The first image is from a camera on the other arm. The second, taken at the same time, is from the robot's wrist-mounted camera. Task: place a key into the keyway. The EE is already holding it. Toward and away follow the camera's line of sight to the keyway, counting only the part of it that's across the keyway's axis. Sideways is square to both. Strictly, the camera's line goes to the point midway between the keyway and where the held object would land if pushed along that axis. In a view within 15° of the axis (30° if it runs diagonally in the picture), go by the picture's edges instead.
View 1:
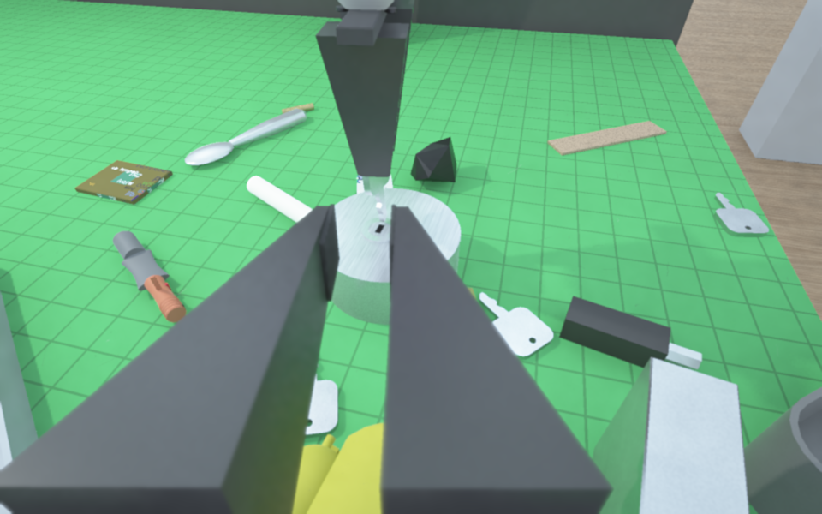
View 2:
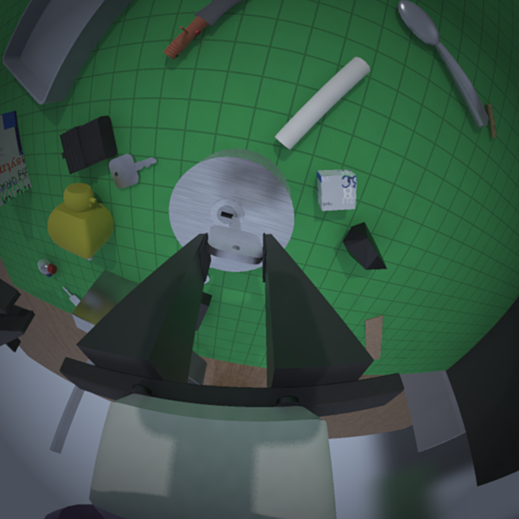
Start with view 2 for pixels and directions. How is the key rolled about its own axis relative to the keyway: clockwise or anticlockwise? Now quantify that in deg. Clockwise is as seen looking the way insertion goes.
Clockwise, 1.9°
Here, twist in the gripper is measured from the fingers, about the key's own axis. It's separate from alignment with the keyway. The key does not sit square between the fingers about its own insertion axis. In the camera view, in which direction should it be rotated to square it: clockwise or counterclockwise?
Counterclockwise
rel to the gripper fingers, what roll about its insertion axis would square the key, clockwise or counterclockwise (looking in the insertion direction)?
counterclockwise
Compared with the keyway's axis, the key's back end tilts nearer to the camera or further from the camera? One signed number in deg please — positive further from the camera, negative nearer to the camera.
-7.9
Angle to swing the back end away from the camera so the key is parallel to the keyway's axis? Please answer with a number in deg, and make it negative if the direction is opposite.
7.9
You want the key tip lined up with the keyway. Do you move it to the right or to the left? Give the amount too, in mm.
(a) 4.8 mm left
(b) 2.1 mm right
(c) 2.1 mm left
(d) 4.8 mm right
a
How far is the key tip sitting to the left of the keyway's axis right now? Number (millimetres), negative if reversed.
-4.8
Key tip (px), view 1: [382, 220]
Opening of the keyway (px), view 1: [379, 228]
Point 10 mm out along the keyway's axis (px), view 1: [378, 214]
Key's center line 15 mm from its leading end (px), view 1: [379, 196]
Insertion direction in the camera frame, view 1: [0.01, 0.73, 0.68]
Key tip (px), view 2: [233, 218]
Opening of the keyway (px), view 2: [226, 215]
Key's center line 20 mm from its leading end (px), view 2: [234, 232]
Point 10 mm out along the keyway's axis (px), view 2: [223, 222]
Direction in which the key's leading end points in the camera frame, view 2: [-0.12, -0.52, 0.85]
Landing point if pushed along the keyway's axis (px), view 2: [234, 217]
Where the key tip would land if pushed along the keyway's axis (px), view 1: [383, 223]
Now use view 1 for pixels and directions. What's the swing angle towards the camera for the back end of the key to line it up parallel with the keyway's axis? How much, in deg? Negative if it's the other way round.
10.6
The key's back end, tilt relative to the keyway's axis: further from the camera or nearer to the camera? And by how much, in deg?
Further, 10.6°
